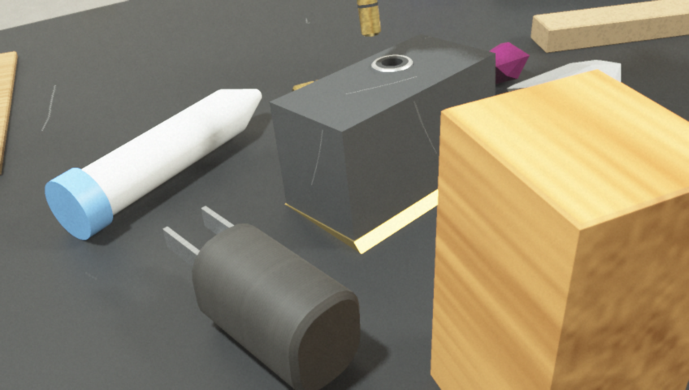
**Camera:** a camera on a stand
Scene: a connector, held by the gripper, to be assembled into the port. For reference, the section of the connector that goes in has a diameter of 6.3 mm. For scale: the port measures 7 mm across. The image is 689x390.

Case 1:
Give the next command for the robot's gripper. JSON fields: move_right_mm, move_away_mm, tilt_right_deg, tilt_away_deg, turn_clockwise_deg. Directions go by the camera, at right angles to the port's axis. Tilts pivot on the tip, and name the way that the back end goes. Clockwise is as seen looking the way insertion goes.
{"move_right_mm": 5.9, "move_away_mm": 0.4, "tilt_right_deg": 3, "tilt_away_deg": -11, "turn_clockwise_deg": 0}
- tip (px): (371, 35)
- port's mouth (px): (392, 62)
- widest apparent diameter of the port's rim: 22 px
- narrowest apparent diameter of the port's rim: 8 px
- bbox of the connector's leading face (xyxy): [364, 33, 378, 36]
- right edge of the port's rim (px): (402, 61)
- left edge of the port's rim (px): (381, 63)
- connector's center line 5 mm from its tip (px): (369, 19)
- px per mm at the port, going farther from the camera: 1.2
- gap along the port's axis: 10 mm
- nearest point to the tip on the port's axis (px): (390, 33)
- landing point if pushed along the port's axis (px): (374, 64)
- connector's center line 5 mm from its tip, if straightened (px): (370, 19)
